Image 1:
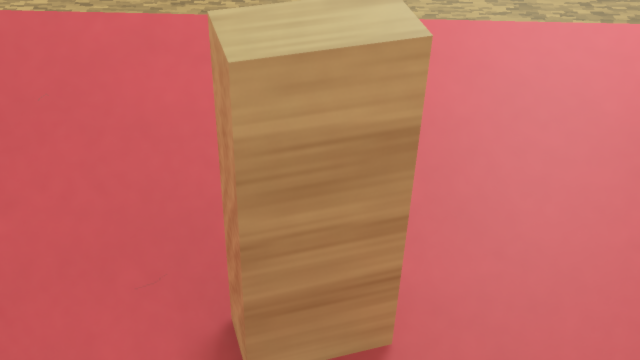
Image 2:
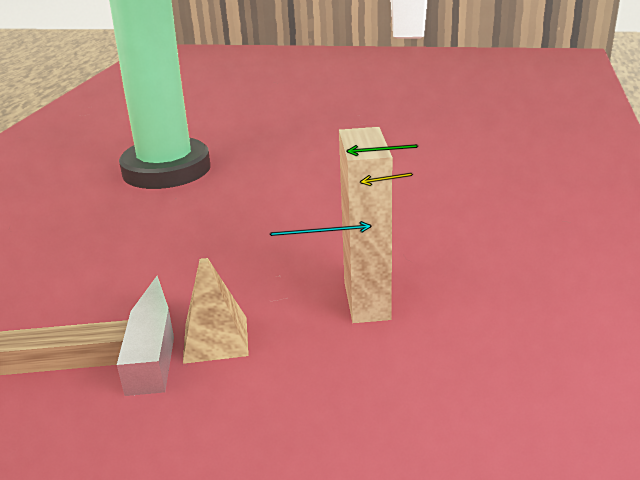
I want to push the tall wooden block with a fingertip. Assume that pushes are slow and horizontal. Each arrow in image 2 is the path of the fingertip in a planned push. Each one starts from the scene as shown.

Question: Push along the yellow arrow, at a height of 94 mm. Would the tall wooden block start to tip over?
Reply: Yes

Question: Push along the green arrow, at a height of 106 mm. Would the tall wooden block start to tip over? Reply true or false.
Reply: true
